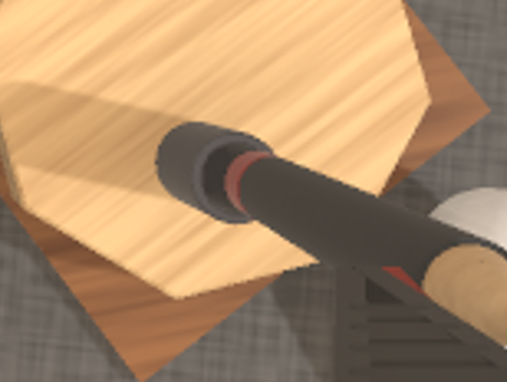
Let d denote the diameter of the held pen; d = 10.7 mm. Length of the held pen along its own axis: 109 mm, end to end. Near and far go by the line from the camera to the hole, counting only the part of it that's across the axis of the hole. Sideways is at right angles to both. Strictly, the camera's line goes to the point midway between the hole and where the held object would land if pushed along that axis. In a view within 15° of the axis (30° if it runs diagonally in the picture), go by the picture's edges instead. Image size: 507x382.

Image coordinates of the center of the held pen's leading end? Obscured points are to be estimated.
(256, 182)
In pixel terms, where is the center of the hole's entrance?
(236, 178)
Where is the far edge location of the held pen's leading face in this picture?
(282, 192)
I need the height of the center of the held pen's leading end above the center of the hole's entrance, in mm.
9 mm
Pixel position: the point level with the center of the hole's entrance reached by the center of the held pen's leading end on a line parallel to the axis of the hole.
(240, 176)
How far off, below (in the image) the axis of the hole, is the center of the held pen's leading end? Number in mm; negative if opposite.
-1
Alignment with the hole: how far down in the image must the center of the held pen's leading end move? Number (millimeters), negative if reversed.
1
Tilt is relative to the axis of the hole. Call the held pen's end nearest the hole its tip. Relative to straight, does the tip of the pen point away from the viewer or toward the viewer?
away
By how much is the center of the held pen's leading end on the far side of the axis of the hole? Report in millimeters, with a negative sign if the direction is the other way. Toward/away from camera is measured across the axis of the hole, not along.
1
